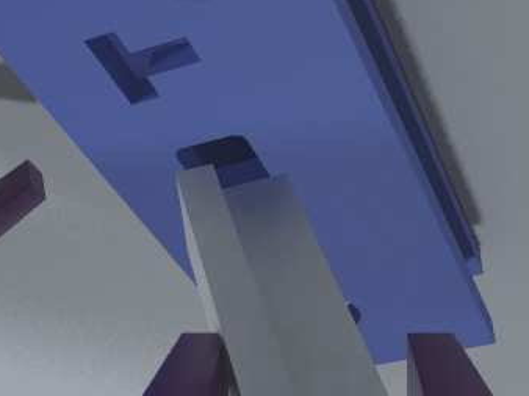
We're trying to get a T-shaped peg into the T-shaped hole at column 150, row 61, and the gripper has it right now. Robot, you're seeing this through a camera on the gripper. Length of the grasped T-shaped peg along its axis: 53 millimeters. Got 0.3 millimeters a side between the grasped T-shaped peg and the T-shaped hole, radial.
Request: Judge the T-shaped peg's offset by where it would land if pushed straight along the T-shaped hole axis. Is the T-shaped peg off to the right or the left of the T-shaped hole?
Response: It's off to the right.

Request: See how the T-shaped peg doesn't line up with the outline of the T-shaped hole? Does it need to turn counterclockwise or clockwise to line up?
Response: counterclockwise

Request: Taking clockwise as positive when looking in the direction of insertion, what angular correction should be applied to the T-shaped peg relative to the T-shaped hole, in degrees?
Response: -20.7°

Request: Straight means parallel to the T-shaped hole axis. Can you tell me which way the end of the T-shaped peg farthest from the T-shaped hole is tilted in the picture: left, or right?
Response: Right

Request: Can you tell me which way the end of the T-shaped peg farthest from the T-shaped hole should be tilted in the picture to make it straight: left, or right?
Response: Left

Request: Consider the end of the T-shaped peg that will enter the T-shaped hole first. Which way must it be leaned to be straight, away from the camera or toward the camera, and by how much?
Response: Toward the camera, 11.9°

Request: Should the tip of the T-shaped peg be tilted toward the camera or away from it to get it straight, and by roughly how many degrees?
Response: Toward the camera, 11.9°
